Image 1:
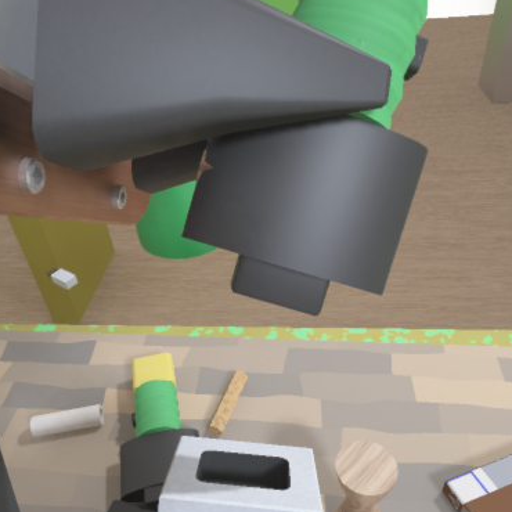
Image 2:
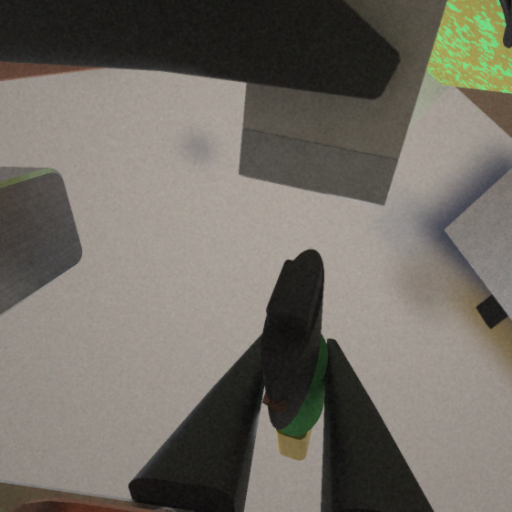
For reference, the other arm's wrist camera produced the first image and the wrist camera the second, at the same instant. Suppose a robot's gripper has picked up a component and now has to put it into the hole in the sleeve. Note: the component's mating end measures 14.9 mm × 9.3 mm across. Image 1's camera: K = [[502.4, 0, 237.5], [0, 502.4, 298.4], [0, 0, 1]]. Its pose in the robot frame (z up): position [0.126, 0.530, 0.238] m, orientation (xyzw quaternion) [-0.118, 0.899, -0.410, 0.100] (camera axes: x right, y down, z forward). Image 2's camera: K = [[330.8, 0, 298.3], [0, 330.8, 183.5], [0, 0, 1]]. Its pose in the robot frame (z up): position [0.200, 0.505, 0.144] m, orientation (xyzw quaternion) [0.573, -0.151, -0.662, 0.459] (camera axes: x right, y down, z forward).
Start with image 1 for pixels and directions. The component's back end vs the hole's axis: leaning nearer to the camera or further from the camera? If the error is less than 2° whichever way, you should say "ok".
further

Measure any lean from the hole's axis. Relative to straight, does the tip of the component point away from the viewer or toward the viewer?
toward

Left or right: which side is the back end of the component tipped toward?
Right

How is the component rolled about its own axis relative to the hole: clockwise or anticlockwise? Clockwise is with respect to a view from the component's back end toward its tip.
anticlockwise

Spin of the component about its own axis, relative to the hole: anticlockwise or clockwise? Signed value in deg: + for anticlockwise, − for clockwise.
5

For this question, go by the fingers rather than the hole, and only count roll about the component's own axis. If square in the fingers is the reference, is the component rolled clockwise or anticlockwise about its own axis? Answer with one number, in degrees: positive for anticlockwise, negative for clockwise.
10
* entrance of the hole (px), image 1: (244,468)
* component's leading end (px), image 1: (272,301)
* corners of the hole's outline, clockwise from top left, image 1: (202,449), (288,457), (291,491), (194,481)
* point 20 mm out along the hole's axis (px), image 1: (253,364)
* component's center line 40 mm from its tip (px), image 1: (343,63)
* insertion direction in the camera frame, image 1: [-0.08, 0.97, 0.21]
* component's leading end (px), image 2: (295,286)
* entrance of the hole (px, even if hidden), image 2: (319,160)
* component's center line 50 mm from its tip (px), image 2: (297,388)
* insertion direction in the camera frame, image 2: [0.16, -0.89, -0.42]
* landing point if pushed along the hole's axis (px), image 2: (321,156)
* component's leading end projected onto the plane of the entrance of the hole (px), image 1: (256,470)

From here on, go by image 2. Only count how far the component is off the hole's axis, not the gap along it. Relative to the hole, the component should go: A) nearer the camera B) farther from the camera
A

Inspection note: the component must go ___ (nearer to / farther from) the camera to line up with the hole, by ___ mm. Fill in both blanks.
Nearer to, 2.3 mm

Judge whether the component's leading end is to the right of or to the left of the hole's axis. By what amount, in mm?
right, 0.2 mm
